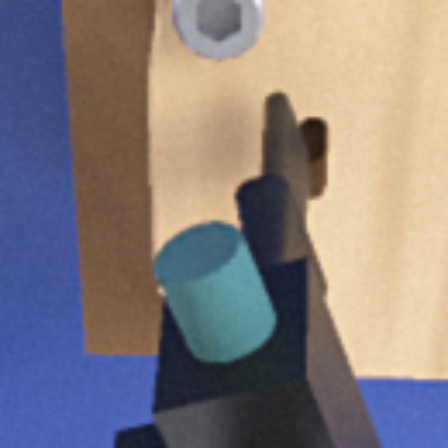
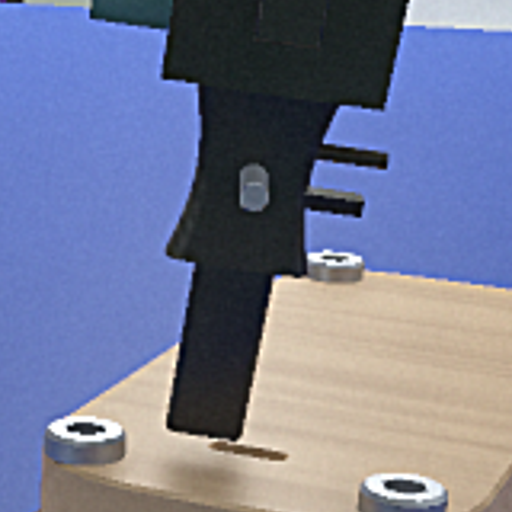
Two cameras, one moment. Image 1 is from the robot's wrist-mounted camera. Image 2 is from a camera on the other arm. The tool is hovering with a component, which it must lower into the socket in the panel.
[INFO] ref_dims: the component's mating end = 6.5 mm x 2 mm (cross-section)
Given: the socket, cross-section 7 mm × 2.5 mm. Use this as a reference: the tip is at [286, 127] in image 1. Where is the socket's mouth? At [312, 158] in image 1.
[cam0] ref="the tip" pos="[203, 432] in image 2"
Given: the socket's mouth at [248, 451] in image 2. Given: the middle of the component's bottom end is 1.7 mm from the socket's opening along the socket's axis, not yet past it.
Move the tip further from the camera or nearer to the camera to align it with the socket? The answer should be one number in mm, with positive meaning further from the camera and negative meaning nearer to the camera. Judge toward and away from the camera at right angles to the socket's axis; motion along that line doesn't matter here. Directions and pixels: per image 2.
1

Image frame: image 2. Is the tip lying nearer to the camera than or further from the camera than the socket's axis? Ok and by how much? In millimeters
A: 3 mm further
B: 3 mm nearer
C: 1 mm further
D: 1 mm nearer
D

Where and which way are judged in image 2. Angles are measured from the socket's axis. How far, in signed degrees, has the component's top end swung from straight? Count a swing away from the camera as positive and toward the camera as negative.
-3°

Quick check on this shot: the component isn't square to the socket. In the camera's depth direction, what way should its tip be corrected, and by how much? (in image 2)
Toward the camera, 3°

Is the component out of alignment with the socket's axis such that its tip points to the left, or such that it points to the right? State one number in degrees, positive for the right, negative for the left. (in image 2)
-6

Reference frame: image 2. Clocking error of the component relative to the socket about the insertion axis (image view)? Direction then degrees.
CCW 20 deg
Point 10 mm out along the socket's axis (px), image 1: [314, 222]
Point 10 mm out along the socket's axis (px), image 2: [259, 335]
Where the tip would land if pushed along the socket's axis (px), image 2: [201, 451]
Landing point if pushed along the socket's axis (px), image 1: [286, 117]

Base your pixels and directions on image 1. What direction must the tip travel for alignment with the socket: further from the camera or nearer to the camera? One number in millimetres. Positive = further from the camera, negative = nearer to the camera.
3

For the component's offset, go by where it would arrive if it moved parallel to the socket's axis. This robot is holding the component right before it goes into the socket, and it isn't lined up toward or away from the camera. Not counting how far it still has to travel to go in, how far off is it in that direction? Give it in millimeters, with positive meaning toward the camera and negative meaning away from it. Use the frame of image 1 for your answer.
+3 mm
